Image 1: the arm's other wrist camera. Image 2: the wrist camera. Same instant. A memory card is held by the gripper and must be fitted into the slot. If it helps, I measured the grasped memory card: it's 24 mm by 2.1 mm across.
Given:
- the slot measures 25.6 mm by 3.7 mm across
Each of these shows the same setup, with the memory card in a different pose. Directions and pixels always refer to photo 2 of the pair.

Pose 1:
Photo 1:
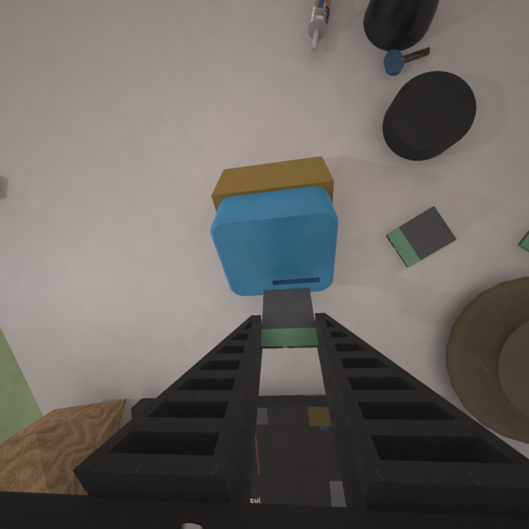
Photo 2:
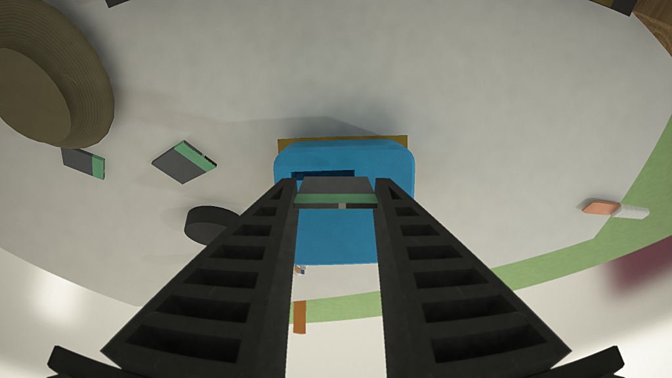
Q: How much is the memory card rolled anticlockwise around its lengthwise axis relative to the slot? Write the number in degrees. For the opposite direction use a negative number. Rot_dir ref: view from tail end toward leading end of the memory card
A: -2
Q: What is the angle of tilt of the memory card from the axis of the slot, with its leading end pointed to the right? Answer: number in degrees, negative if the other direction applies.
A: 0
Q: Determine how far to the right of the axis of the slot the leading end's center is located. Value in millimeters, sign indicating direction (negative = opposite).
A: +5.3
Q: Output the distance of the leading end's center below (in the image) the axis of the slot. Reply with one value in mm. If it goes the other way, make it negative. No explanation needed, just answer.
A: +0.1
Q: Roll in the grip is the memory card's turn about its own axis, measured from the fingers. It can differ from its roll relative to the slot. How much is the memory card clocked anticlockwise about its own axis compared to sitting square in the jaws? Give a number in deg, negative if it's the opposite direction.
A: 0
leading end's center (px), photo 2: (335, 179)

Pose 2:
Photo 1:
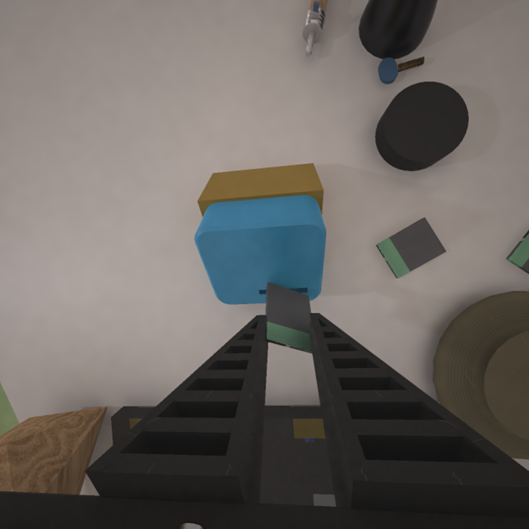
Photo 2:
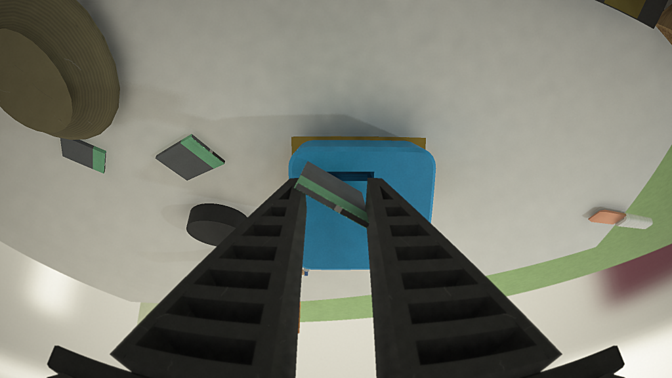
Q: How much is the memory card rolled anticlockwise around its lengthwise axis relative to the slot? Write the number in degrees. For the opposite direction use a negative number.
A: -31
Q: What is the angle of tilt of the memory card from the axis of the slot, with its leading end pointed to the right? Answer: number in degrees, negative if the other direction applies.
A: 0
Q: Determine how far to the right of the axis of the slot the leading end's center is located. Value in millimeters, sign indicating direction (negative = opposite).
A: -2.7
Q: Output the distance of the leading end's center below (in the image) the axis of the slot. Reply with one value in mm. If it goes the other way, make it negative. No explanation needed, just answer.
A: +1.0
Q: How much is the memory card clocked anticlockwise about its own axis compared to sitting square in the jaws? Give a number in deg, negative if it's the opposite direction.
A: -31
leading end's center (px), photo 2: (333, 178)

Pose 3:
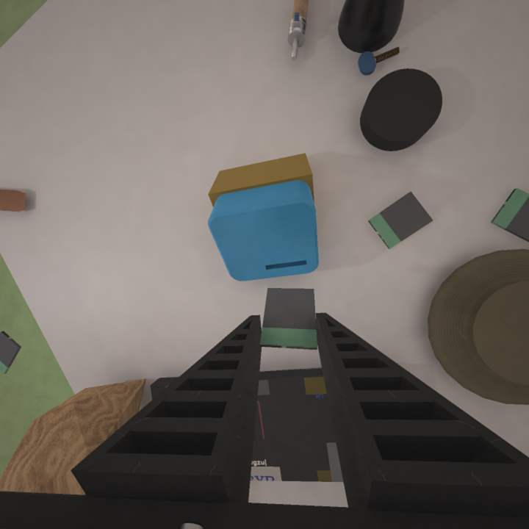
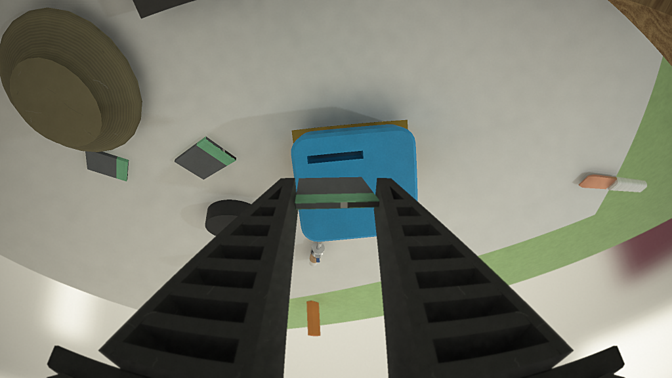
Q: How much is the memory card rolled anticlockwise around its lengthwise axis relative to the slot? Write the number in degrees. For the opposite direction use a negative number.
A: -6
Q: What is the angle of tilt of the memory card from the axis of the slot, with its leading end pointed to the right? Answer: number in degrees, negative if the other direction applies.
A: -5
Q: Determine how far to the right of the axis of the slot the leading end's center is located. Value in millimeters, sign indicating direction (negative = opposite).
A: -1.8
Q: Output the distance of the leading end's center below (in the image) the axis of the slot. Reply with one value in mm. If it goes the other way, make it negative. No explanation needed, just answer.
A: +4.8
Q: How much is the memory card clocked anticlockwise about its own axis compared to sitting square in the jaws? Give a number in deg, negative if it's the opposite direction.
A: 0
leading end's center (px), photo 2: (330, 180)

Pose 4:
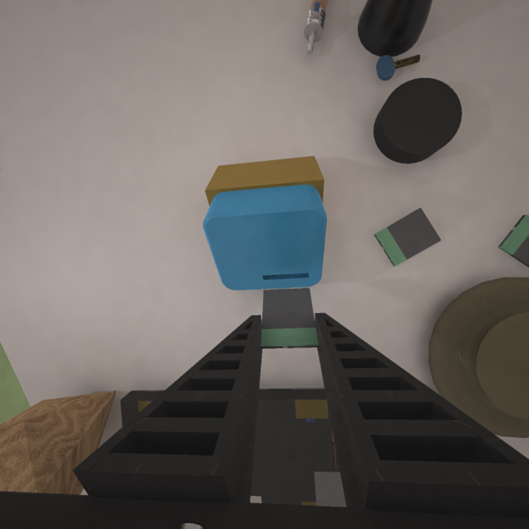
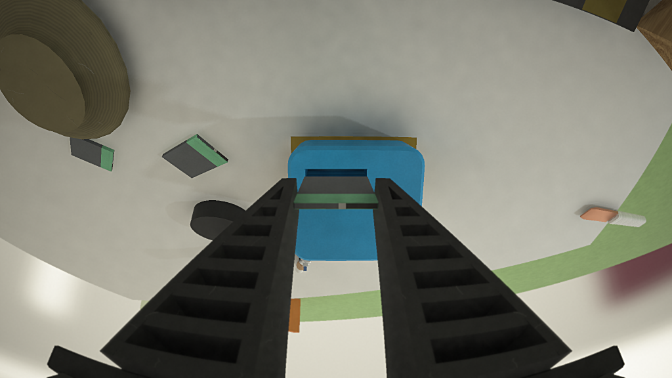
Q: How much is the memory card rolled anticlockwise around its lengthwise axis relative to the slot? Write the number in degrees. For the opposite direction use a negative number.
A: 0
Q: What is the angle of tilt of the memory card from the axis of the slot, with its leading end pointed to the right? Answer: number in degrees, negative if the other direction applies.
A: 0
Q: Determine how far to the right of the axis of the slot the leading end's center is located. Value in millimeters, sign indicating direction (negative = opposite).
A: 0.0
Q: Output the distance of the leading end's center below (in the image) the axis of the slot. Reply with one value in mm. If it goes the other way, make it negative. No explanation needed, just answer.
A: 0.0
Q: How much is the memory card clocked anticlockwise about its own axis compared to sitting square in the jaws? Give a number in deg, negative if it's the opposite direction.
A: 0
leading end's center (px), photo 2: (335, 178)
